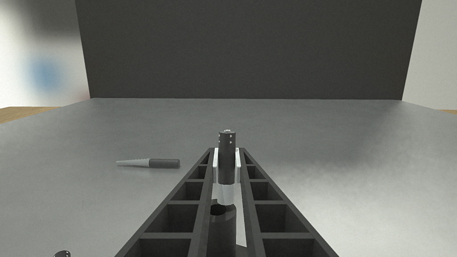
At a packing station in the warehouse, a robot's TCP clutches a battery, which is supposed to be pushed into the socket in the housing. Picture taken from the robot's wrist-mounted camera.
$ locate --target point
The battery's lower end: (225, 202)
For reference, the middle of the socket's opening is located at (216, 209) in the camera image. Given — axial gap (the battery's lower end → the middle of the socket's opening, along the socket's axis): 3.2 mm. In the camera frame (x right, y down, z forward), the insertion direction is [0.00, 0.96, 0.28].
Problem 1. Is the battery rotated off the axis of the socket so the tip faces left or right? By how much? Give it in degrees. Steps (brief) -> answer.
Tip at (225, 202)
30 mm back along its center line: (226, 154)
If it were straight, that would be at (225, 157)
The difference has a component of 1.3 px right
At about 1.67 px/mm, that's 1.3 / 1.67 = 0.8 mm
Its top leans asin(0.8 / 30) = 2° that way, so its tip points left
So: 2° left
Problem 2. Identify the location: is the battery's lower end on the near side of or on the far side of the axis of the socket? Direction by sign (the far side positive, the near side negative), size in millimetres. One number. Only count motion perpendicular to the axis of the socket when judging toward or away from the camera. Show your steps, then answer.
Tip at (225, 202), socket at (216, 209)
Gap along the axis ≈ 3.2 mm
Pushed straight in, it lands at (225, 206)
Its miss has a component of 2.6 px to the far side
Scale that way ≈ 0.96 px/mm
Offset = 2.6 / 0.96 = 2.7 mm
So: 2.7
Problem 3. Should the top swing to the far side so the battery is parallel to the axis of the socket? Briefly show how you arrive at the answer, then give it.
If it were straight, the battery would be seen about 57° from end-on
It's seen about 69° from end-on
Its top leans 69 - 57 = 12° to the far side, so its tip points to the near side
So: No
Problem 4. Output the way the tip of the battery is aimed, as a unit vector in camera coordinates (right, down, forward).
[-0.02, 1.00, 0.08]
